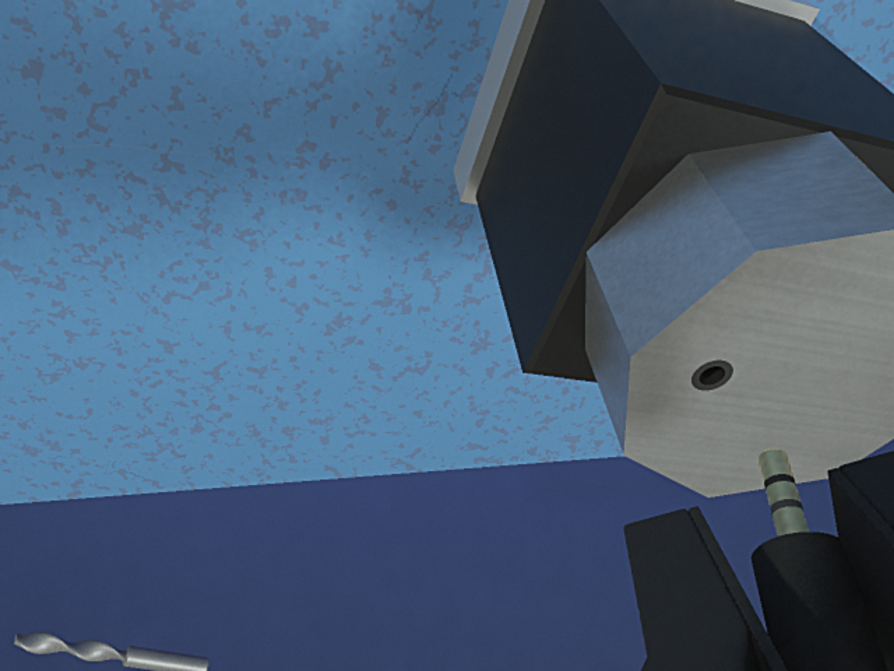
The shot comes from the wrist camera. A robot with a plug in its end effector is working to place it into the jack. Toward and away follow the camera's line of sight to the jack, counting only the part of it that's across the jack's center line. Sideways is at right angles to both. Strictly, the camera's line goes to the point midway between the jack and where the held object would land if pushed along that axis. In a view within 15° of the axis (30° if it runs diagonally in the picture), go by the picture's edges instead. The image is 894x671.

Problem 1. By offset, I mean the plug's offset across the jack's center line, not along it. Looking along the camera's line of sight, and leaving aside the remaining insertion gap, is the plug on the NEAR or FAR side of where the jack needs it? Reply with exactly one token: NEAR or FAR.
NEAR
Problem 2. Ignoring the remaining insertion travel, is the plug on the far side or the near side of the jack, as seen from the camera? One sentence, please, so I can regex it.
It is on the near side.
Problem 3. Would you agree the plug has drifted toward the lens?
Yes
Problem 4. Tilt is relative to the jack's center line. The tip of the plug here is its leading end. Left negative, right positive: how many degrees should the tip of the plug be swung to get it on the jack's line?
-10.9°
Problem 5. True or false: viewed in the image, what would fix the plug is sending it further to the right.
False
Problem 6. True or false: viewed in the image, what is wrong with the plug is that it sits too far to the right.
True
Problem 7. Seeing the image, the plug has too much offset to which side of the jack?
The right
